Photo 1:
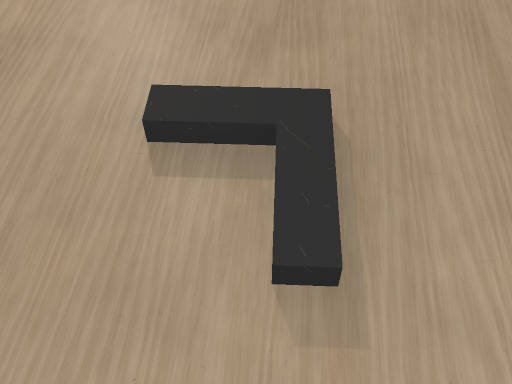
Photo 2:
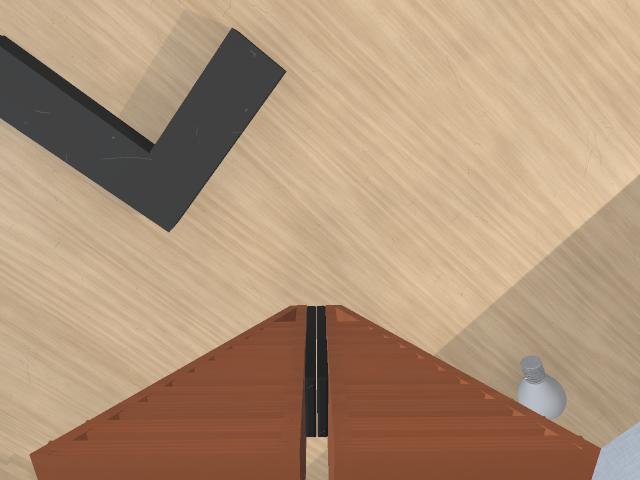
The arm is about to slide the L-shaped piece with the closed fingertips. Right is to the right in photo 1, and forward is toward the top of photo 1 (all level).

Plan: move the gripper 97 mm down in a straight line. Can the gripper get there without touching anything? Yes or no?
Yes
